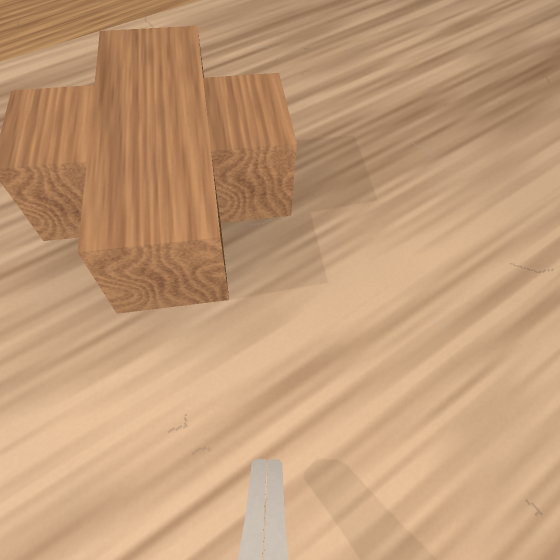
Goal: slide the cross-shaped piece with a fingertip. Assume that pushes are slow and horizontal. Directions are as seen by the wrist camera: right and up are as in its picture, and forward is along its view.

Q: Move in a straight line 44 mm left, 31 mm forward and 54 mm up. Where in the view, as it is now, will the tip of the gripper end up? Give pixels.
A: (97, 198)

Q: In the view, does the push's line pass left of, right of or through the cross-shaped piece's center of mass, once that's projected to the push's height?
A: Left of it

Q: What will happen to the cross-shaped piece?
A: It slides, and turns clockwise by about 25° (seen from above).

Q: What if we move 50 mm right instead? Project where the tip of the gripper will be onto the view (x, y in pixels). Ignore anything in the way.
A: (540, 466)

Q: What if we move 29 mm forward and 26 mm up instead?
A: (270, 310)
